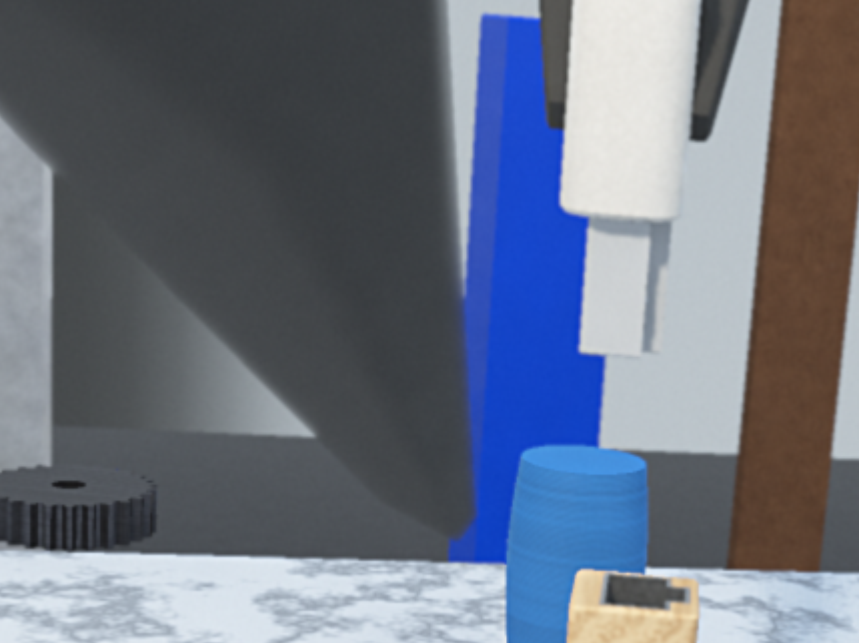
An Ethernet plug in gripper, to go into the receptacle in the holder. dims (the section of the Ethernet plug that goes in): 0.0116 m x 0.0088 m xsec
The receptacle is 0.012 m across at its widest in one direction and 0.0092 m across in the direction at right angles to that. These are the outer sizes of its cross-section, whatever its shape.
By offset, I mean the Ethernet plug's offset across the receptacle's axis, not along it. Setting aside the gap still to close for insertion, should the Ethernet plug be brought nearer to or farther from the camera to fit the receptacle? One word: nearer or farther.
farther
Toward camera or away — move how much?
2.6 mm away from the camera.
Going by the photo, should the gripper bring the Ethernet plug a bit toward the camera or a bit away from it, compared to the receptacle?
A bit away from the camera, 2.6 mm.
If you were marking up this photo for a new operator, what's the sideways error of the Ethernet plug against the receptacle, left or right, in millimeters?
Left, 5.0 mm
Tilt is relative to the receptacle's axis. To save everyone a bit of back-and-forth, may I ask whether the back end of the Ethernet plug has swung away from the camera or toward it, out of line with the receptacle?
Toward
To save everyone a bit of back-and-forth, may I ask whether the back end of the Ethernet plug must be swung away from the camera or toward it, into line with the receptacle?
Away
